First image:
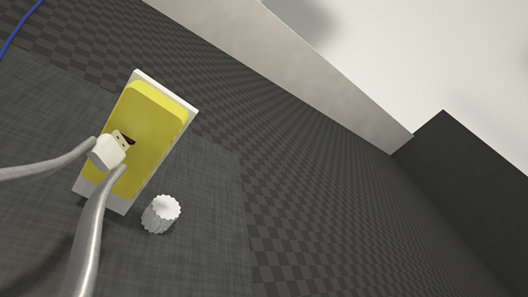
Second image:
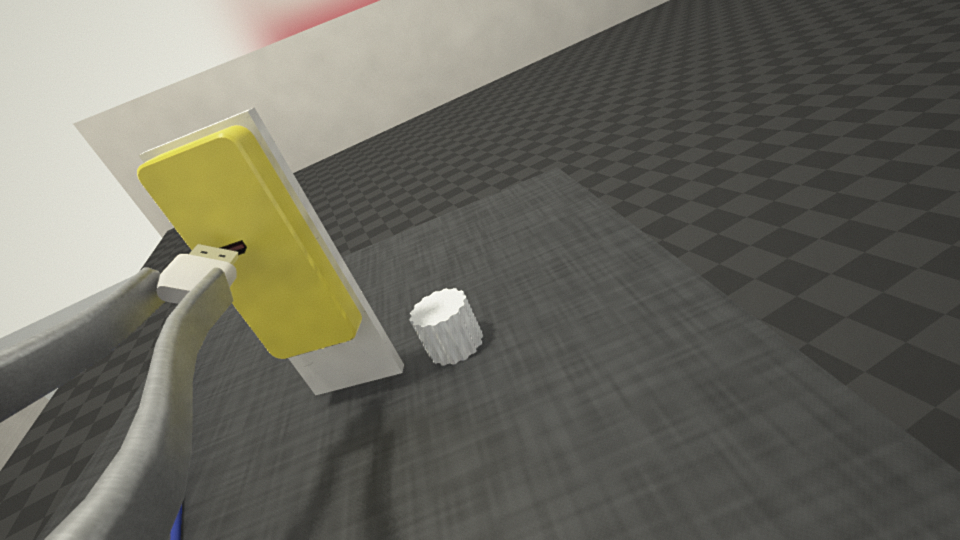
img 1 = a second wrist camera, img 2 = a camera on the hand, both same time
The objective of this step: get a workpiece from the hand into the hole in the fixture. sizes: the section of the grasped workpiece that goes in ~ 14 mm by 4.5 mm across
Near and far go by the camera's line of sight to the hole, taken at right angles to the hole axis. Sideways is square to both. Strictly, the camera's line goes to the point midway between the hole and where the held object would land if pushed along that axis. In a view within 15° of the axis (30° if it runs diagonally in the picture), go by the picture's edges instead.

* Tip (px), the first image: (121, 138)
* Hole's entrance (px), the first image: (124, 138)
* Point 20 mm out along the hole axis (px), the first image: (108, 153)
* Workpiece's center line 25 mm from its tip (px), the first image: (99, 161)
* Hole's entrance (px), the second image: (229, 251)
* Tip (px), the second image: (218, 252)
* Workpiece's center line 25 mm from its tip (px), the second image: (185, 294)
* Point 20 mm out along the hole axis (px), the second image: (201, 279)
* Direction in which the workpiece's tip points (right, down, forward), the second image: [-0.01, -0.58, 0.81]
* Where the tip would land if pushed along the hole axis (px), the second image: (224, 247)
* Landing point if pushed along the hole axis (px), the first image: (124, 135)

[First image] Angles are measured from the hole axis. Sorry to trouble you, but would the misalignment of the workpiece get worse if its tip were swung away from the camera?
No

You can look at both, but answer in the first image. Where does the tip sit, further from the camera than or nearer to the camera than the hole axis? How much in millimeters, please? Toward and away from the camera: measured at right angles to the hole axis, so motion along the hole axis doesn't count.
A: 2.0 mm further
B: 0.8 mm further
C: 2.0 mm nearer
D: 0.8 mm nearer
C

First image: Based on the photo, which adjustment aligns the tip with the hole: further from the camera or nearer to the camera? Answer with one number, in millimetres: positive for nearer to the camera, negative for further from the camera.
-2.0

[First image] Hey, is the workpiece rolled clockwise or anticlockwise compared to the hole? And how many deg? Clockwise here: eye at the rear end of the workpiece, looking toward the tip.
Clockwise, 34.5 degrees

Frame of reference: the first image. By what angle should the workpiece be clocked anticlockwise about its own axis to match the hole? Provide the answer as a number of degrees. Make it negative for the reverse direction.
34.5

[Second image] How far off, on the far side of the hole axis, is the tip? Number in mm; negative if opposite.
0.0
